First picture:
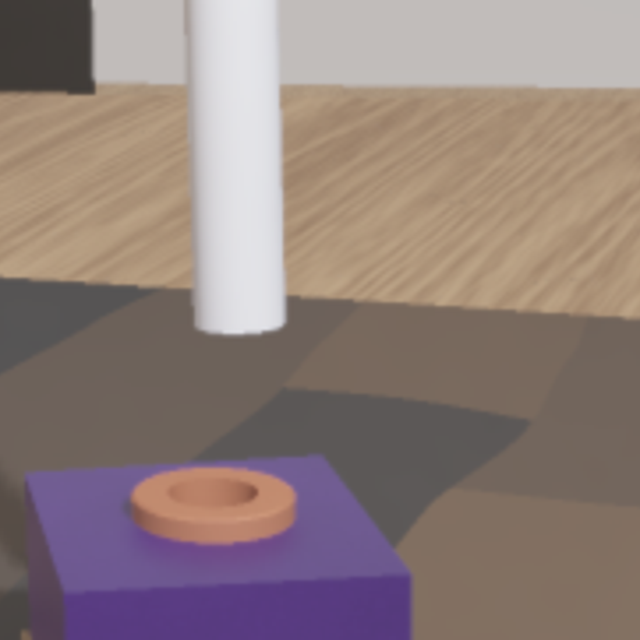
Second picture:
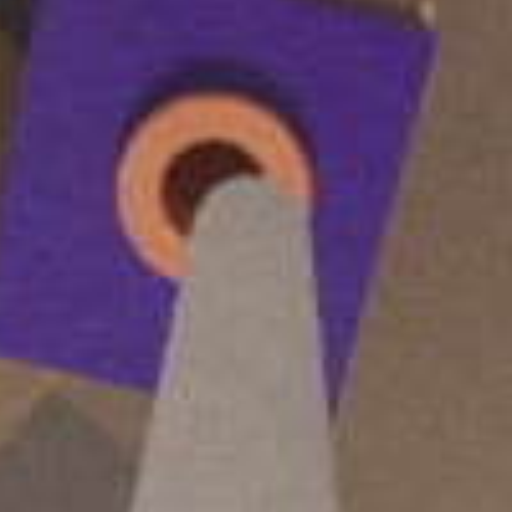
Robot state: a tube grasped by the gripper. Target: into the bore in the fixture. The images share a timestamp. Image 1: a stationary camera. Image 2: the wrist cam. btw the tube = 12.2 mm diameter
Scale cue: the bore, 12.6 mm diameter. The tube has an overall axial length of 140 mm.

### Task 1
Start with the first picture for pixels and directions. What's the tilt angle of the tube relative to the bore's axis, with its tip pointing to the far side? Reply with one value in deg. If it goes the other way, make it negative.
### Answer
-2
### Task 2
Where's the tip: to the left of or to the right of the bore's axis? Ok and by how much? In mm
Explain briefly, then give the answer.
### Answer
Tip at [239, 323], bore at [212, 492]
Gap along the axis ≈ 24.5 mm
Pushed straight in, it lands at [240, 487]
Its miss has a component of 27.8 px right
Scale that way ≈ 7.28 px/mm
Offset = 27.8 / 7.28 = 3.8 mm
So: 3.8 mm right
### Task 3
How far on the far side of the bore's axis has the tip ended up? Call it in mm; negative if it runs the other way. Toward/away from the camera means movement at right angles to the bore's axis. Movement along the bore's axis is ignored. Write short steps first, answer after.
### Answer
Tip at [239, 323], bore at [212, 492]
Gap along the axis ≈ 24.5 mm
Pushed straight in, it lands at [240, 487]
Its miss has a component of 5.1 px to the far side
Scale that way ≈ 2.35 px/mm
Offset = 5.1 / 2.35 = 2.2 mm
So: 2.2
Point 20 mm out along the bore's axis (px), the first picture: [211, 358]
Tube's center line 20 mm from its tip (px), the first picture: [235, 182]
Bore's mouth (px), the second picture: [214, 193]
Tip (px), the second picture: [250, 235]
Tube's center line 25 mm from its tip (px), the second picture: [248, 280]
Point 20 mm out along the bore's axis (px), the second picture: [210, 229]
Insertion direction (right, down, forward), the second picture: [-0.04, -0.36, 0.93]
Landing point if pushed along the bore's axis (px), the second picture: [252, 191]
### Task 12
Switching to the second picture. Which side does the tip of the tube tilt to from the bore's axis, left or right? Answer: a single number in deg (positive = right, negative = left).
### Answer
0
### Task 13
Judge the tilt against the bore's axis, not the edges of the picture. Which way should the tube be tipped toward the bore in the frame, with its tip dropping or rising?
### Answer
rising
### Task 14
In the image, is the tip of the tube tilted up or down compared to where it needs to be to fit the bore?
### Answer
down
